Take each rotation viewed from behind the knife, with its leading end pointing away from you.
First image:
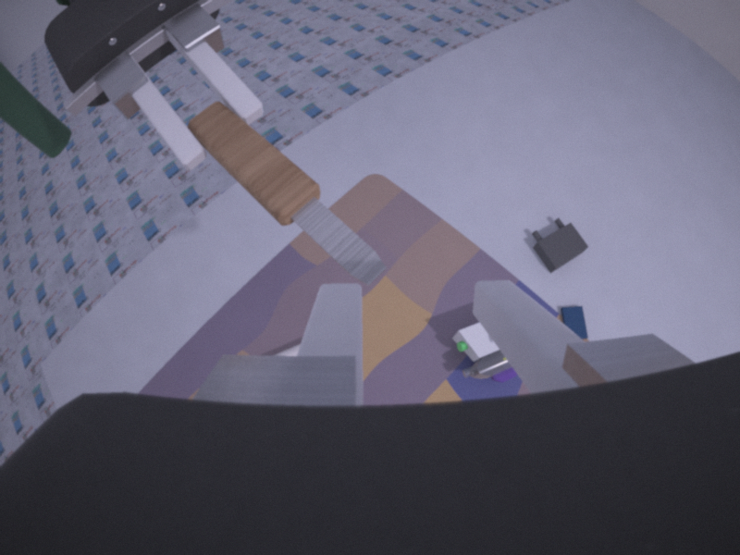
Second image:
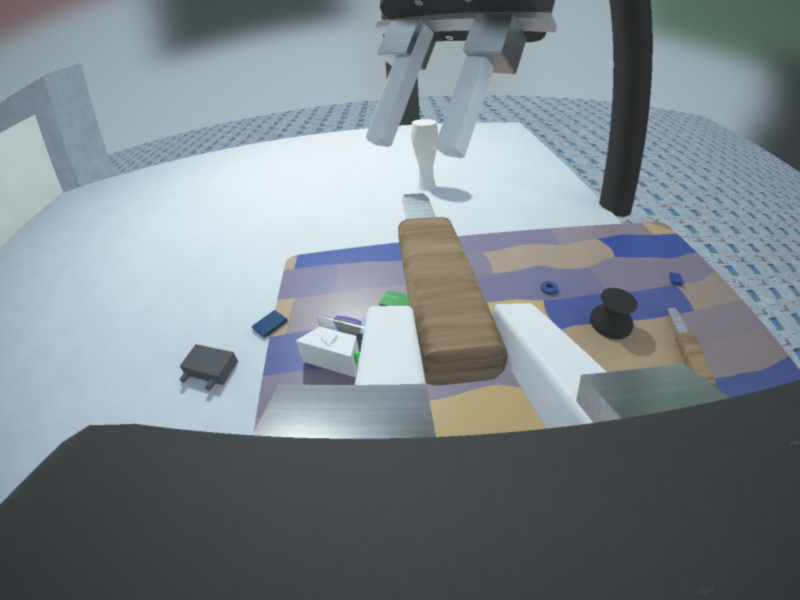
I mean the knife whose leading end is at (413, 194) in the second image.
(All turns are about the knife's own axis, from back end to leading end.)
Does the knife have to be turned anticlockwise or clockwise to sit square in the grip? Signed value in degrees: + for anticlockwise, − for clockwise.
-2
